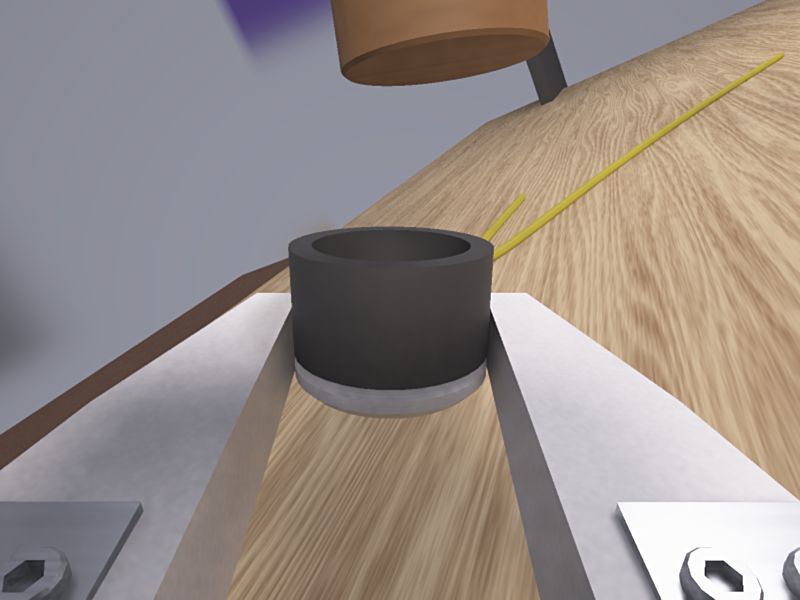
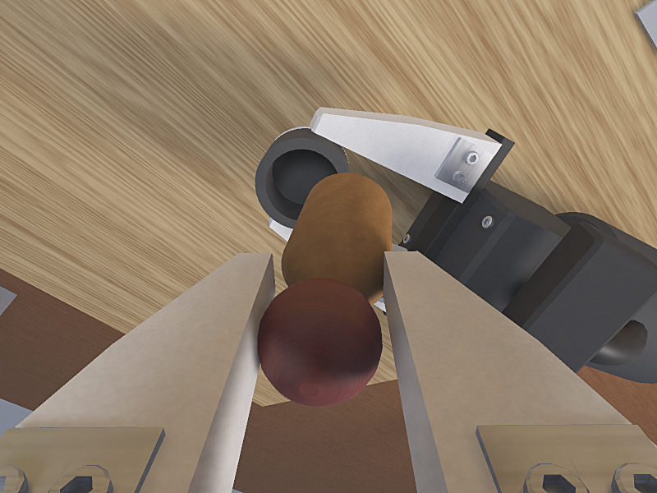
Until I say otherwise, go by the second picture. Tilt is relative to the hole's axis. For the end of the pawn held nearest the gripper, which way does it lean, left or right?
left

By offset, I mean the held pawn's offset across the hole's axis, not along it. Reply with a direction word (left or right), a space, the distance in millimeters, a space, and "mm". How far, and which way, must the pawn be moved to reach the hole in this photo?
left 15.0 mm

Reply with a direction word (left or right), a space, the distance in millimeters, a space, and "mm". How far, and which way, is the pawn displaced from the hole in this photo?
right 15.0 mm

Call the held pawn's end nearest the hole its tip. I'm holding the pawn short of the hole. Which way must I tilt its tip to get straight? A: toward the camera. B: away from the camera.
B
